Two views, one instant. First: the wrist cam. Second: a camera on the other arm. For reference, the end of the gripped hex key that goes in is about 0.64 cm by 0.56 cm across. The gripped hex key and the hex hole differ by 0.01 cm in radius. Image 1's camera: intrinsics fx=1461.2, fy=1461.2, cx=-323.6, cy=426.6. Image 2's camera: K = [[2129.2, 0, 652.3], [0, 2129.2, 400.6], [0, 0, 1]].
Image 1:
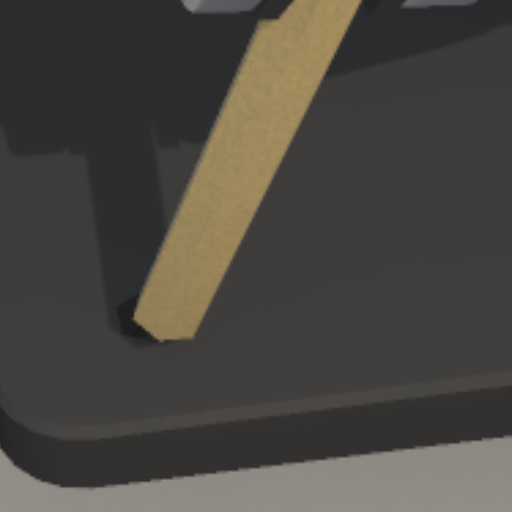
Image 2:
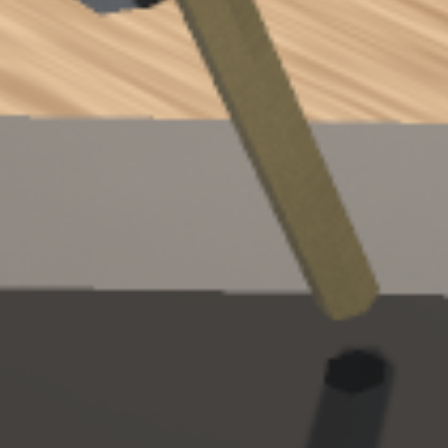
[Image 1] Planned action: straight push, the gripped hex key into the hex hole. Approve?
No. Swing the gripped hex key's back end 14° left and 3° towards the camera, pivoting on its leading end. Twist it 22° counterclockwise, as seen from its back end. Move the gripped hex key 1.4 mm left and 4.2 mm away from the camera. Then guide it straight in.
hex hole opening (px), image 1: [149, 316]
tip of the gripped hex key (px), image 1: [165, 318]
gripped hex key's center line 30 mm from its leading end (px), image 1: [280, 70]
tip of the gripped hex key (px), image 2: [350, 301]
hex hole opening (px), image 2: [354, 372]
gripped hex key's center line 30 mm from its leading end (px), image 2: [238, 53]
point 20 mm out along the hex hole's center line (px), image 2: [337, 212]
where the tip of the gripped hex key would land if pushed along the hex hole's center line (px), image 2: [354, 341]
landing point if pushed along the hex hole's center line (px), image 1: [163, 351]
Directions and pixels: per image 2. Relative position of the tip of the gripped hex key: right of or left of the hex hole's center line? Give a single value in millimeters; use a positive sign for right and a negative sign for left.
0.3
